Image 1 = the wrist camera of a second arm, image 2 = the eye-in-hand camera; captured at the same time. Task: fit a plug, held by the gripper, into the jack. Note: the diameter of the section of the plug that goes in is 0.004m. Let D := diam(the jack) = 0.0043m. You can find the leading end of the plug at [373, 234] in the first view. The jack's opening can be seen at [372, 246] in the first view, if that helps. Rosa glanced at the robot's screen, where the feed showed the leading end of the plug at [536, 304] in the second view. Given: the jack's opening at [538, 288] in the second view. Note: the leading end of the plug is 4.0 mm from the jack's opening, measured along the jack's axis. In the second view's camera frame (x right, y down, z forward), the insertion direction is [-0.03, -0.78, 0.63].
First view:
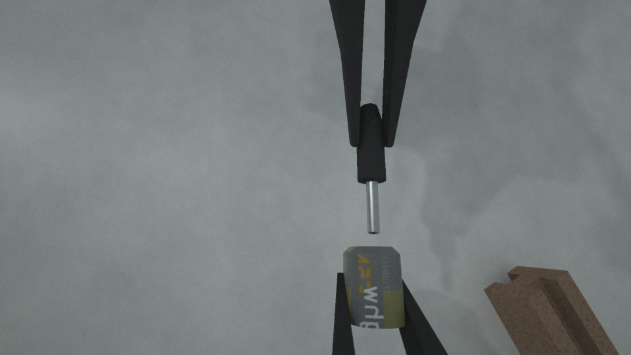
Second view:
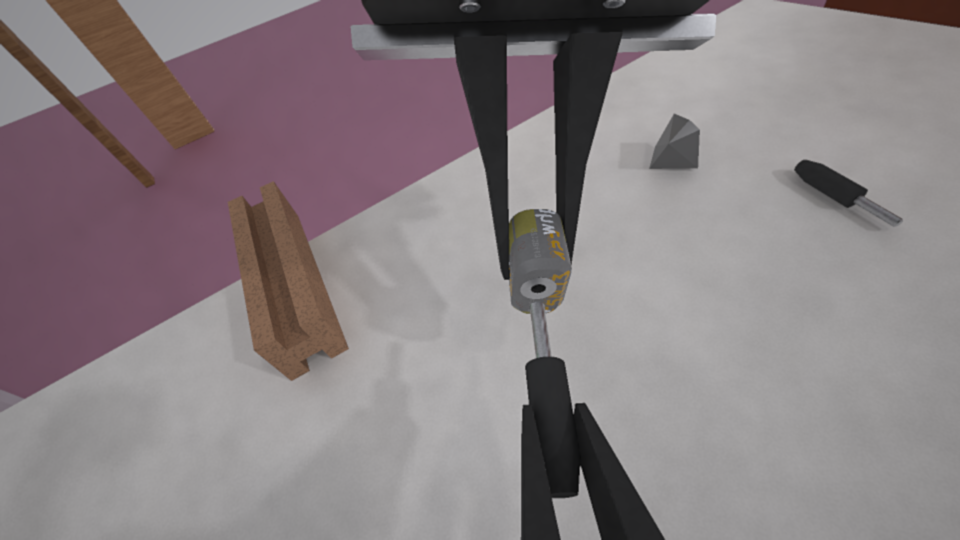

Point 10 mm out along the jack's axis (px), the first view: [371, 215]
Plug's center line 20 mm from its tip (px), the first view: [371, 175]
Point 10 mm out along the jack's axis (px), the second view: [543, 319]
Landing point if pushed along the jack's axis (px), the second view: [534, 292]
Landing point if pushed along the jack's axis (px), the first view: [374, 247]

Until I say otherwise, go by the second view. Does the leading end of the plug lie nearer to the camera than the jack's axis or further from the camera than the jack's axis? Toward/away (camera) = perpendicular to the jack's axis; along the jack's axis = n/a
Further

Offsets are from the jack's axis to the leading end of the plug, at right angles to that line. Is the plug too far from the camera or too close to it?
Too far from the camera, by 1.4 mm.

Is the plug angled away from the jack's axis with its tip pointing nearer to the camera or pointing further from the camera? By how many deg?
0°

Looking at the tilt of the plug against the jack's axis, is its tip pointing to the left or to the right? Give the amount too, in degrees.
0°

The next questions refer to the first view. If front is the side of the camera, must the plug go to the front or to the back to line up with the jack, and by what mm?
To the front, 1.8 mm.

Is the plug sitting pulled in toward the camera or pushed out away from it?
Pushed out away from the camera, 1.8 mm.
